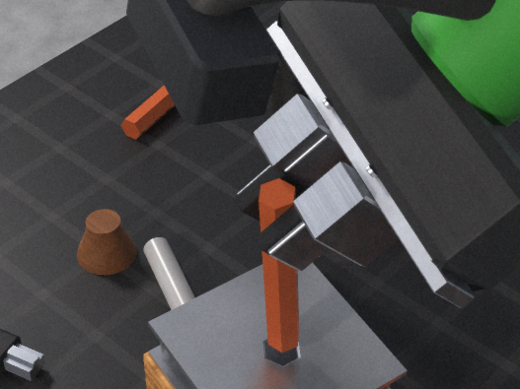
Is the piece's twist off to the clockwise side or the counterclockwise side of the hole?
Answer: clockwise
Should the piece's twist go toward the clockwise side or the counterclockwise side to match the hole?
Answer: counterclockwise
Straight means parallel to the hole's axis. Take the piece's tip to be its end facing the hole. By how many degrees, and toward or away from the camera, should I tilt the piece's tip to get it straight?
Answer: 3 degrees, toward the camera.
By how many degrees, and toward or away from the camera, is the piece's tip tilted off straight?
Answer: 3 degrees, away from the camera.
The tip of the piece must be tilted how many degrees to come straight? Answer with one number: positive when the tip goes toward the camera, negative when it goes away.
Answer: +3°
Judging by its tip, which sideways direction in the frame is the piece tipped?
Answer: Right
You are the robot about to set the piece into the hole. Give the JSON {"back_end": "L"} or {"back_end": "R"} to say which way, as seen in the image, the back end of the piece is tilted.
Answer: {"back_end": "L"}
